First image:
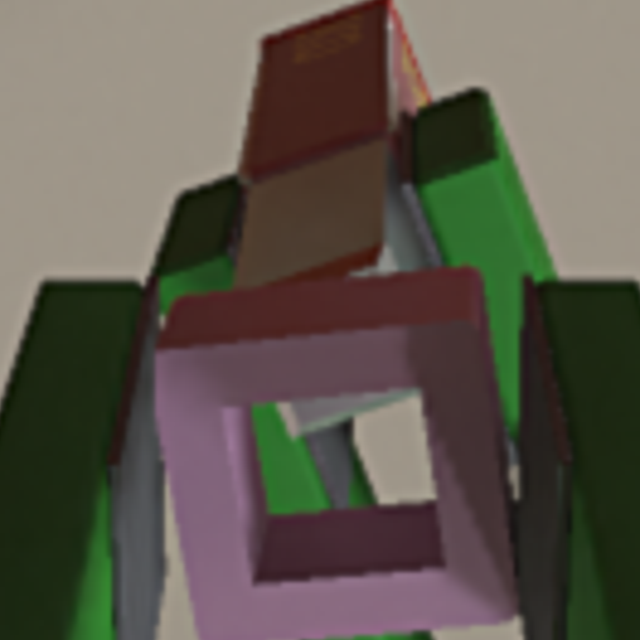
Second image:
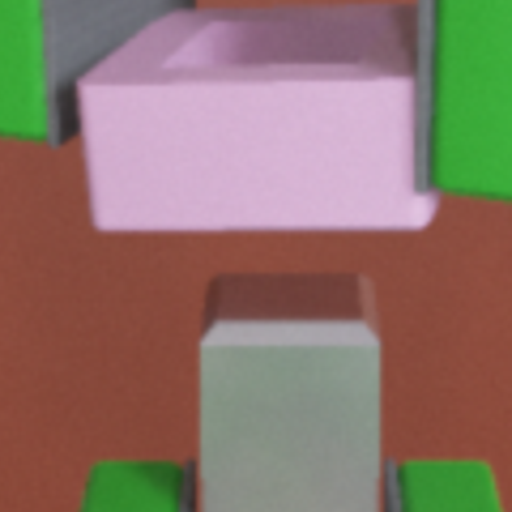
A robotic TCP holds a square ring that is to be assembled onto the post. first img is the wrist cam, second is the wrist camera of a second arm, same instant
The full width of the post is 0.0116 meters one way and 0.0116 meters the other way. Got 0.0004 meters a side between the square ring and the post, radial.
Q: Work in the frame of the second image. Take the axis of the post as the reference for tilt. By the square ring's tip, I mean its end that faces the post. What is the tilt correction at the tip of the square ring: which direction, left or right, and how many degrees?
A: Left, 4°
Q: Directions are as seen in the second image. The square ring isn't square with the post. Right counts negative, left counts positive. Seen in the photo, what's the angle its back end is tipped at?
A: 4°
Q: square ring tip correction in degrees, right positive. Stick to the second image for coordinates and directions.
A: -4
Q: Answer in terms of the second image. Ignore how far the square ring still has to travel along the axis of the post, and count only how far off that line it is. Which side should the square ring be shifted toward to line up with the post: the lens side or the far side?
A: the far side
